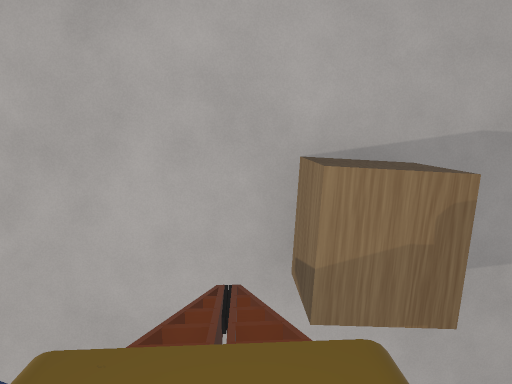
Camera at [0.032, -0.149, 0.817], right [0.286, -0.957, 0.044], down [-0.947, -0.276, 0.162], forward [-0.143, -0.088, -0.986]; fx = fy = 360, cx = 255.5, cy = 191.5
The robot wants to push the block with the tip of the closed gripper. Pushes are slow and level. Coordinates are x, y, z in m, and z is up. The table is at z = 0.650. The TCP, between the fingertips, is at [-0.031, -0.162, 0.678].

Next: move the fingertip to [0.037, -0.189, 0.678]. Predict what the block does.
It slides, and turns clockwise by about 30° (seen from above).
